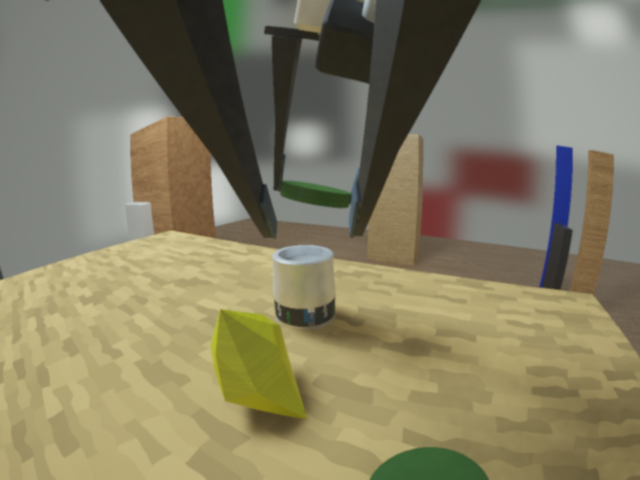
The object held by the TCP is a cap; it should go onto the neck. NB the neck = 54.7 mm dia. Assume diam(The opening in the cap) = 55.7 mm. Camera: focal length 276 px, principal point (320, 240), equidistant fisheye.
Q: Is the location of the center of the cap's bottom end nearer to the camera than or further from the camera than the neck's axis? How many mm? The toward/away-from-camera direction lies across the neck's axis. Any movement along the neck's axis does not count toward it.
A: Hard to tell from this view: somewhere between 14.0 mm nearer and 1.0 mm nearer. I'd look again from closer, or from another side.
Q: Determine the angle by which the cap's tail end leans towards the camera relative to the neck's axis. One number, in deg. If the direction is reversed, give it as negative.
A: 2
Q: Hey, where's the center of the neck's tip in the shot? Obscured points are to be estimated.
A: (303, 253)
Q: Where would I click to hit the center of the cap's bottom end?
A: (314, 200)
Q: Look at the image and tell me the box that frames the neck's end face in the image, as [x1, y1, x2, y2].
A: [273, 245, 332, 262]
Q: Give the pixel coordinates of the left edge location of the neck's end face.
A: (273, 253)
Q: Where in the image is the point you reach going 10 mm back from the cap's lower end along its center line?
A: (316, 188)
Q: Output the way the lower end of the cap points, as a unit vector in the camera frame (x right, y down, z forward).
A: [-0.18, 0.95, 0.26]
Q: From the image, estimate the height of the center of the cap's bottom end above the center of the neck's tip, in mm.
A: 47.7
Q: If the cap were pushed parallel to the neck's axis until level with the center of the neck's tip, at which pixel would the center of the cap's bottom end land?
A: (315, 254)
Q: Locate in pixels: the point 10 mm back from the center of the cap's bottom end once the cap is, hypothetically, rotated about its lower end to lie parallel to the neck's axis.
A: (314, 188)
